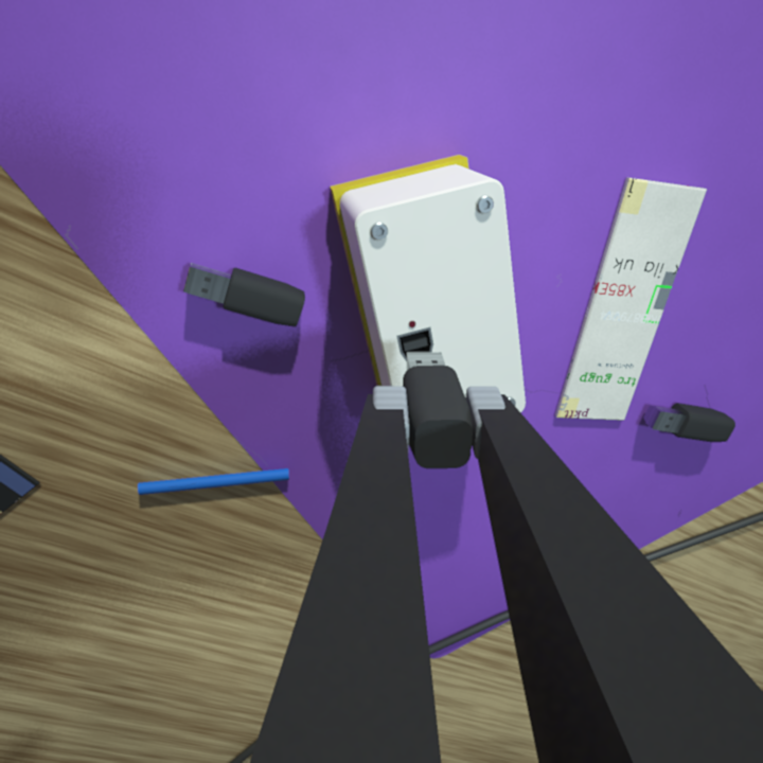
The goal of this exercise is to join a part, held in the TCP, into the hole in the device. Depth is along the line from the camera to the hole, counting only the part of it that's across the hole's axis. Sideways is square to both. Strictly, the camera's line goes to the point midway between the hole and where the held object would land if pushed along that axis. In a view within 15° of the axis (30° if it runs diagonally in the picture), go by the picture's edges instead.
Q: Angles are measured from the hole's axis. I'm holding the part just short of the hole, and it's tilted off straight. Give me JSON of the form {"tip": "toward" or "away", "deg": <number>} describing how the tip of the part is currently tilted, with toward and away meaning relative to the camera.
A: {"tip": "away", "deg": 4}

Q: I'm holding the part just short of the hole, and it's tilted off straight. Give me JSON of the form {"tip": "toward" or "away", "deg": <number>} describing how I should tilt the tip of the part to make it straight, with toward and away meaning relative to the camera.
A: {"tip": "toward", "deg": 4}

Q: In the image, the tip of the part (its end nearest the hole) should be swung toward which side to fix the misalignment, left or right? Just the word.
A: left

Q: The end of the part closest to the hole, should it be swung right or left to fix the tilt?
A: It should be swung left.

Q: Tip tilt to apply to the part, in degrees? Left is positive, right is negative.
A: +7°

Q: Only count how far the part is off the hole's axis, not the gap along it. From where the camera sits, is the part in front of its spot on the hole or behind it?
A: in front

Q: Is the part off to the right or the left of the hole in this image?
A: The left

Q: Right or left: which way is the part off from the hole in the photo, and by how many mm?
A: Left, 1.1 mm

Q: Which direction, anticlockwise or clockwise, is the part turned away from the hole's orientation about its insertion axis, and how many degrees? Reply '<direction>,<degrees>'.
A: clockwise,12

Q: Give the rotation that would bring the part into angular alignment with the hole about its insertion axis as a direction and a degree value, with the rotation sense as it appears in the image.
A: anticlockwise 12 deg
